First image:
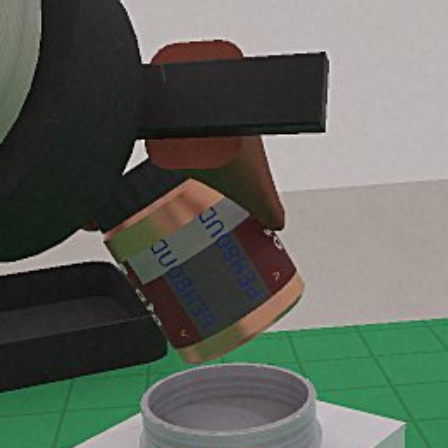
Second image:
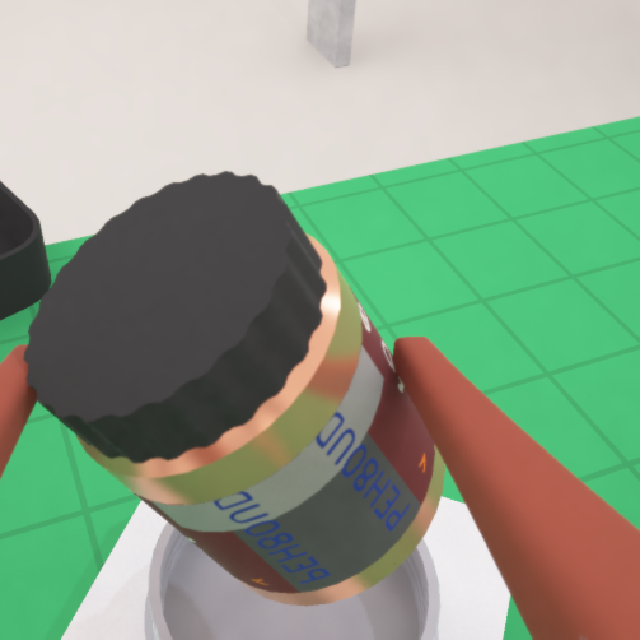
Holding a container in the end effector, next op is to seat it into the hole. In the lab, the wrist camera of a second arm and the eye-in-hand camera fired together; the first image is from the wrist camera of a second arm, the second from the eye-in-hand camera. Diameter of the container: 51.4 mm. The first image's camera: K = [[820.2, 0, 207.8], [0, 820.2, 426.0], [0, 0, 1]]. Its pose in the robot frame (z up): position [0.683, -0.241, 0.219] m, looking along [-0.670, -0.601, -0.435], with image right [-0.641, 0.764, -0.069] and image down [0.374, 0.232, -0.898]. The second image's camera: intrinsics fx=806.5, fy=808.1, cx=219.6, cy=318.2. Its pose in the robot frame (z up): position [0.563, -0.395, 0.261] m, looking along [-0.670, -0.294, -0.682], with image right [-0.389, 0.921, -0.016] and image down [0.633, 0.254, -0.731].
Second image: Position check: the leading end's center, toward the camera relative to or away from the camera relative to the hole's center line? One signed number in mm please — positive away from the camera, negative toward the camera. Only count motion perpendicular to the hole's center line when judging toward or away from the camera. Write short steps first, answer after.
The second image: leading end at (325, 485), hole at (292, 576)
The first image: leading end at (245, 326), hole at (227, 395)
Let g be the gap along the axis, d the offset away from the second image's camera, and s the offset to the right in the second image
s ≈ 4.7 mm
In the second image it looks 18.5 mm out along the axis: 0.49 g + 0.87 d - 0.02 s = 18.5
In the first image it looks 24.0 mm out along the axis: 0.92 g + 0.36 d - 0.18 s = 24.0
Solving: g = 23.9 mm, d = 7.9 mm
Answer: 7.9
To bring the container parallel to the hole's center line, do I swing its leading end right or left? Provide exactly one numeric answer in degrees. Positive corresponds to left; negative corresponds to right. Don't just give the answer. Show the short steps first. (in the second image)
Leading end at (325, 485)
50 mm back along its center line: (200, 343)
If it were straight, that would be at (347, 304)
The difference has a component of 141.4 px left
At about 6.06 px/mm, that's 141.4 / 6.06 = 23.3 mm
Its top leans asin(23.3 / 50) = 28° that way, so its leading end points right
Answer: 28
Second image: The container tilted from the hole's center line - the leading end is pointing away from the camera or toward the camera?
Away
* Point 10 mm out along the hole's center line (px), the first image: (226, 369)
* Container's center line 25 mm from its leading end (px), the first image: (207, 266)
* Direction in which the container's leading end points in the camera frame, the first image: [0.53, 0.80, 0.28]
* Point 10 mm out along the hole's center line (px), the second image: (294, 552)
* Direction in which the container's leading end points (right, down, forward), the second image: [0.50, 0.60, 0.63]
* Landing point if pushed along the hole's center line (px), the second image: (317, 548)
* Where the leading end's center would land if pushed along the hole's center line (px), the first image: (248, 388)
